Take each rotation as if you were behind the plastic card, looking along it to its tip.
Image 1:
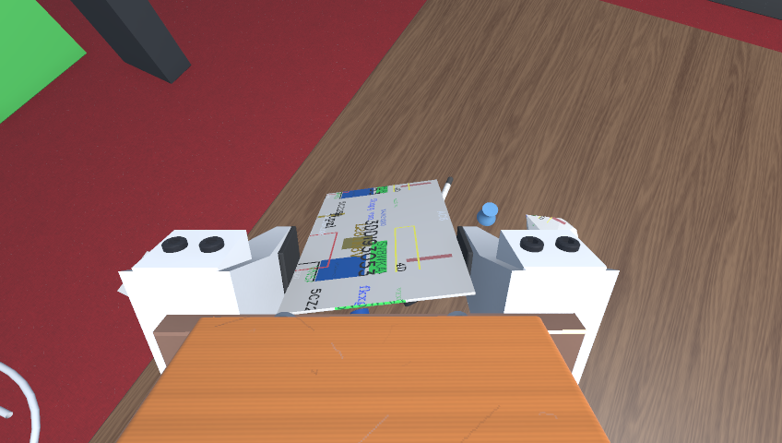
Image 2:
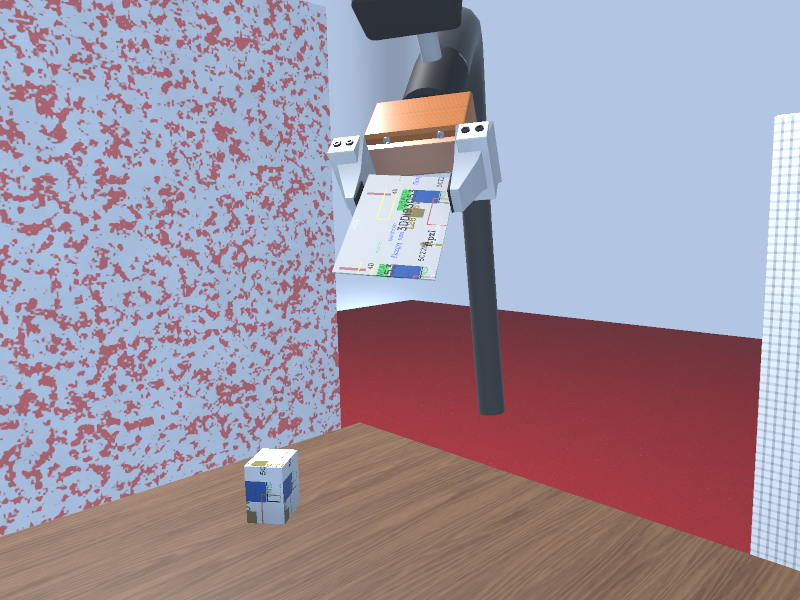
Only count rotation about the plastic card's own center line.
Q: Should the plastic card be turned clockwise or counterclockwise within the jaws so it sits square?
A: clockwise
